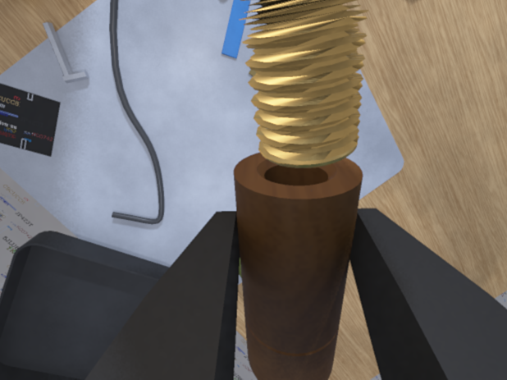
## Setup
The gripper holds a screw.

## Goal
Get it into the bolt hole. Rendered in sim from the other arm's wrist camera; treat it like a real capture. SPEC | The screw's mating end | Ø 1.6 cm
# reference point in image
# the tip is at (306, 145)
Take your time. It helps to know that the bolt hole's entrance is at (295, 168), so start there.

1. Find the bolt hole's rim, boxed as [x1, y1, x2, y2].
[264, 157, 328, 182]
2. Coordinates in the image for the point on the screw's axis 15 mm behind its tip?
(302, 41)
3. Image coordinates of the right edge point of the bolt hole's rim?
(328, 169)
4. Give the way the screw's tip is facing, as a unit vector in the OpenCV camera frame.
[0.15, 0.82, 0.55]
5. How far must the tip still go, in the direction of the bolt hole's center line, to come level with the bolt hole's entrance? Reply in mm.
15 mm
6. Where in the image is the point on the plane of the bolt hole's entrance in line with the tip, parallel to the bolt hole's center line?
(302, 220)
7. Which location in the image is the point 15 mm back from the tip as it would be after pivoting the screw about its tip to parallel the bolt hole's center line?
(312, 40)
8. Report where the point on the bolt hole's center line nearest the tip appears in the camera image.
(297, 113)
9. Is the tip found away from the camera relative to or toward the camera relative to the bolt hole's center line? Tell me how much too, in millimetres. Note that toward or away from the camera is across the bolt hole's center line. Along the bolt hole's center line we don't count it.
Toward, 25 mm
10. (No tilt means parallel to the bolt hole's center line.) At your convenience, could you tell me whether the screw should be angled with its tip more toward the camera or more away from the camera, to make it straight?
Toward
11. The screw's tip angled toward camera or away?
away
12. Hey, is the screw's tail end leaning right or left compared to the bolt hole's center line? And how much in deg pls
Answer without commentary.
Left, 5°
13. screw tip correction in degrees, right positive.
-5
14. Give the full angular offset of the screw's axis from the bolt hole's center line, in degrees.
10°
